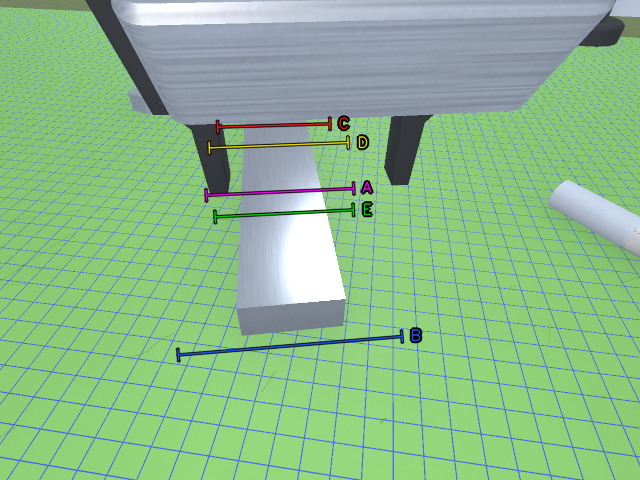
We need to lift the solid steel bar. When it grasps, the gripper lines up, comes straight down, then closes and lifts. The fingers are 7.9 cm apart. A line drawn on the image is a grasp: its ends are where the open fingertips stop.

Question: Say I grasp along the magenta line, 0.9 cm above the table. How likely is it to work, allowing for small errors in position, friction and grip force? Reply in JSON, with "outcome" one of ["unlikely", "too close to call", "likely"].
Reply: {"outcome": "likely"}
